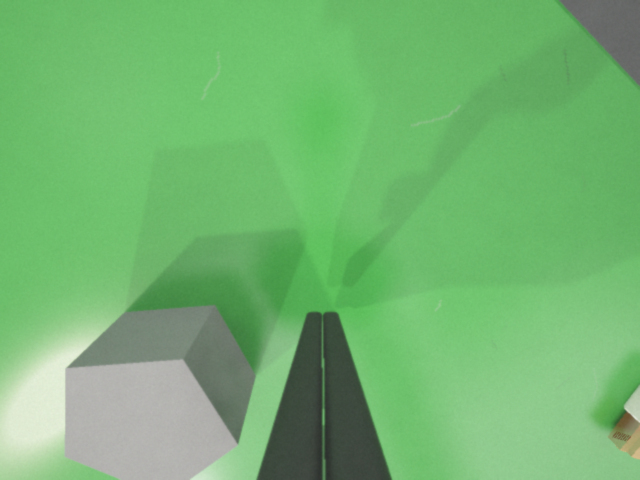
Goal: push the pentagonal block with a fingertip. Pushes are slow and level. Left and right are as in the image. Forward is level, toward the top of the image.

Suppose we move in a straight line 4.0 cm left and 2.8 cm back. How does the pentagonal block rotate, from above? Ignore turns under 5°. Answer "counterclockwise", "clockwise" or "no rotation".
clockwise
